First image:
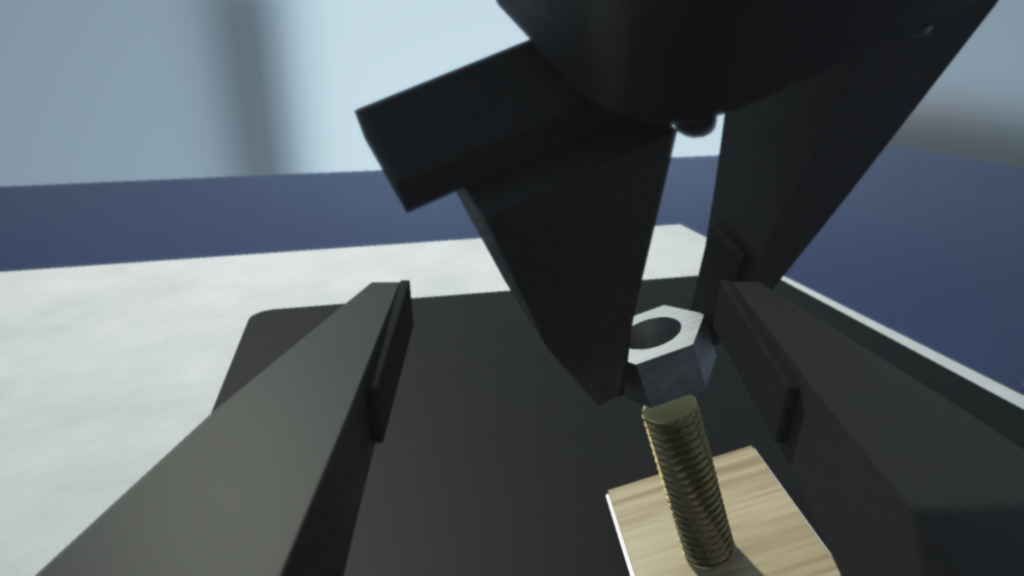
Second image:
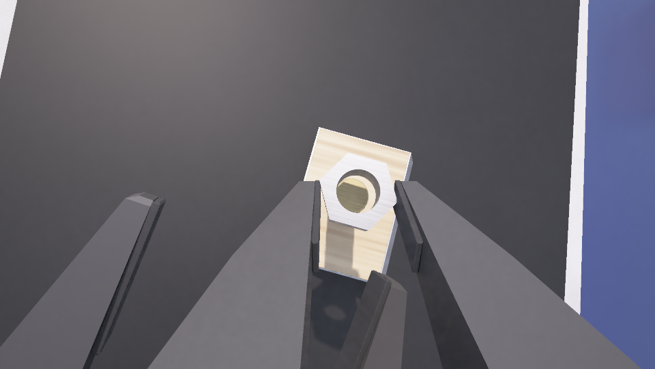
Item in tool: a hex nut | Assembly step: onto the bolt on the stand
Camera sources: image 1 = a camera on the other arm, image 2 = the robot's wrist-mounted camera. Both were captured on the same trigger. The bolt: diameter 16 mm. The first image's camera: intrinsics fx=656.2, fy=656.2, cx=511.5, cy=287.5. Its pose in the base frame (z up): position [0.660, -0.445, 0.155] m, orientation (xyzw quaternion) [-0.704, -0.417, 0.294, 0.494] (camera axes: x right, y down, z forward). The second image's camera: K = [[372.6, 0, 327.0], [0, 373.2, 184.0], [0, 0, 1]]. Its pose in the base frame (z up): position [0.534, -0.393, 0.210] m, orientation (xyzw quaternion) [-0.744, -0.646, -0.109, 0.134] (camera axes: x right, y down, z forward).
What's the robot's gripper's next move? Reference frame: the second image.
Tilt the hex nut's back end 2° right, pivoting on its leading end. Shift the hex nut 0.7 mm left and 1.1 mm up in the image. Then slide it straight on.

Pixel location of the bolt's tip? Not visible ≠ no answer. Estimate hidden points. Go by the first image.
(668, 405)

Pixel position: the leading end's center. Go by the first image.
(664, 375)

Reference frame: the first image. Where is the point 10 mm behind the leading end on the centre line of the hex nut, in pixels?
(654, 344)

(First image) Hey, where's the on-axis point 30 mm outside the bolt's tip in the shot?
(642, 311)

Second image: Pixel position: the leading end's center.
(355, 195)

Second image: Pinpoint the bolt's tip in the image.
(351, 195)

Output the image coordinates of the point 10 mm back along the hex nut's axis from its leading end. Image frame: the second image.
(357, 192)

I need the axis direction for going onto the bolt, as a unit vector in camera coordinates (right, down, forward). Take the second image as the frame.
[-0.04, 0.15, 0.99]

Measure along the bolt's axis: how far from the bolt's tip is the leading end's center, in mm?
10.3 mm

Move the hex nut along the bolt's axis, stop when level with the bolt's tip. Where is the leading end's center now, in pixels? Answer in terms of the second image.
(352, 198)

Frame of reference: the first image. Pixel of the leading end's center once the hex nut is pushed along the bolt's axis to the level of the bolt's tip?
(673, 406)

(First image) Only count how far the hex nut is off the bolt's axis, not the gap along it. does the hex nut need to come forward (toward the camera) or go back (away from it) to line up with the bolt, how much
back, 0.7 mm

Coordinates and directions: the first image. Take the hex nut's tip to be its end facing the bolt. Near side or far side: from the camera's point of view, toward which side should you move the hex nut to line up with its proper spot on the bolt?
Far side
